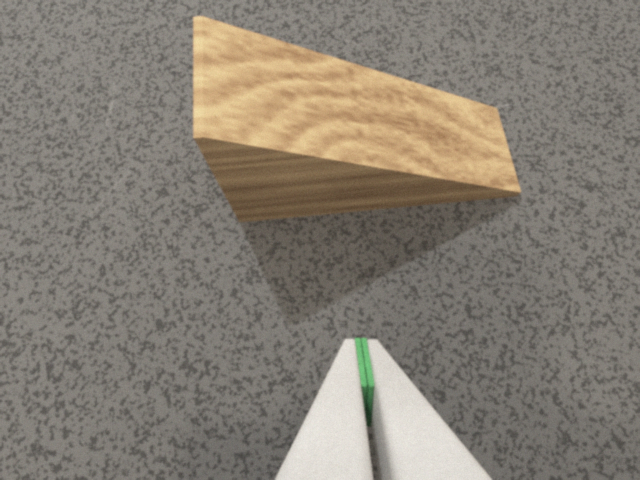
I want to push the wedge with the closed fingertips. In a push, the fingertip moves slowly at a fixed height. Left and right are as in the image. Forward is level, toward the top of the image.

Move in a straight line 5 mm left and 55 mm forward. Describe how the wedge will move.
It slides along with almost no turn.

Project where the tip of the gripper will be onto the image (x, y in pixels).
[338, 162]

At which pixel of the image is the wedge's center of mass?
[335, 141]

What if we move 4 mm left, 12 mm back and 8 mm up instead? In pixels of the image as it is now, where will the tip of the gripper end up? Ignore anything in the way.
[348, 413]

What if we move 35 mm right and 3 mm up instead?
[504, 356]

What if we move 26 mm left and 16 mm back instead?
[253, 426]
